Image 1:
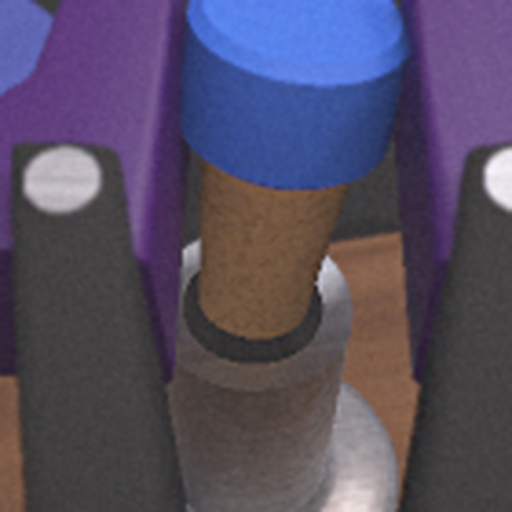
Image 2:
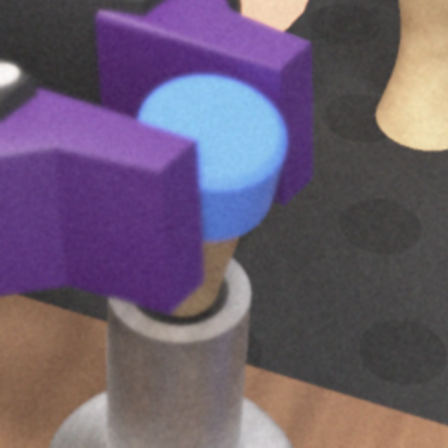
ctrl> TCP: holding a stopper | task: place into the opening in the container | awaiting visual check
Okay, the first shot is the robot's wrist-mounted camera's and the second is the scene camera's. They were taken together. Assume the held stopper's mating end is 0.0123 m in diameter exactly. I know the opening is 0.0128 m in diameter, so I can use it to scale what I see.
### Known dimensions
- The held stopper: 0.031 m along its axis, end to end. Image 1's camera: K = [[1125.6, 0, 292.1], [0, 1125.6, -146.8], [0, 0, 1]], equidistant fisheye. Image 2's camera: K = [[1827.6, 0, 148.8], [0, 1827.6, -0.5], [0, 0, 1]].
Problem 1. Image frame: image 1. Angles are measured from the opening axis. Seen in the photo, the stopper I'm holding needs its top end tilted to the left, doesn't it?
Yes

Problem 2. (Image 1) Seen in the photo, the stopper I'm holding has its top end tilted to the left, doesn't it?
No

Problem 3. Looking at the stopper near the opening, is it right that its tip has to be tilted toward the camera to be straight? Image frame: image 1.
No

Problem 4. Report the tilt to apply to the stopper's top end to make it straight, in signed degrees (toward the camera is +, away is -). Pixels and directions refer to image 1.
+10°
